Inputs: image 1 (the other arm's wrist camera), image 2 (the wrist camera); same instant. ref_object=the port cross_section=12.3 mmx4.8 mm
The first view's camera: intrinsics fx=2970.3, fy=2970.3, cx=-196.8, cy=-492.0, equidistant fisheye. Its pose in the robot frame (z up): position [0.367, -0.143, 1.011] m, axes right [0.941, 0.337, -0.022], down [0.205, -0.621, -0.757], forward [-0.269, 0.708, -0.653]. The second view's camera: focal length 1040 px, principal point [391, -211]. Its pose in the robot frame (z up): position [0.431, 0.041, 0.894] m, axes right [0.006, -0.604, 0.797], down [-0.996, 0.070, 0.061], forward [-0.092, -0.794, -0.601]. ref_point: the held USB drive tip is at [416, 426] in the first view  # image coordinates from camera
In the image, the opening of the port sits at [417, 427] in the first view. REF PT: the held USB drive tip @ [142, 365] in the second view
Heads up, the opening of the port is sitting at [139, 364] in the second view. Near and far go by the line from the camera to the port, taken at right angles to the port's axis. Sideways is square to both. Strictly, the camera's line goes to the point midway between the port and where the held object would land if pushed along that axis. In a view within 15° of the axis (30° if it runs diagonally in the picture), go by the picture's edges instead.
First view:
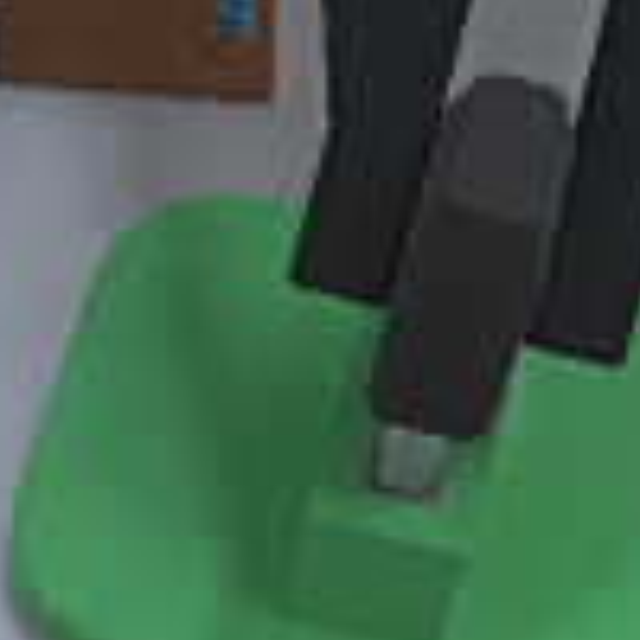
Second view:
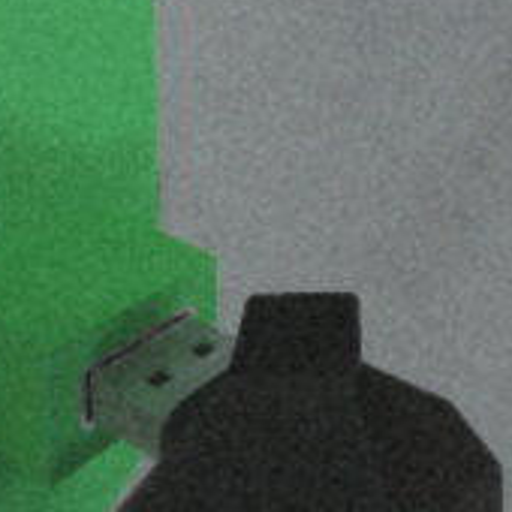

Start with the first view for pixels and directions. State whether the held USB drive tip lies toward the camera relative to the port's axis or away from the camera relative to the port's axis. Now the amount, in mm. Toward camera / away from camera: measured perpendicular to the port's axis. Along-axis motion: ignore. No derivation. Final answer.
toward, 0.1 mm
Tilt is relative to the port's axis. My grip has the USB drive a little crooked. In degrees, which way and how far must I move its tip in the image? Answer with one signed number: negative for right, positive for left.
-2°
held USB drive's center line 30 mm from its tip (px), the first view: [491, 199]
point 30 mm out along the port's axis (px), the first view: [477, 196]
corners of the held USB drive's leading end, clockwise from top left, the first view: [405, 356], [461, 370], [427, 499], [369, 484]
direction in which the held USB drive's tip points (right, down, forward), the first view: [-0.01, 0.75, 0.66]
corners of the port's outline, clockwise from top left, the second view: [84, 373], [188, 309], [189, 355], [85, 424]
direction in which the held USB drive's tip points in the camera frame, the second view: [-0.80, -0.03, 0.60]
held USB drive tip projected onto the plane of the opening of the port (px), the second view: [140, 364]
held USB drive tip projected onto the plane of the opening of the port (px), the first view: [415, 428]
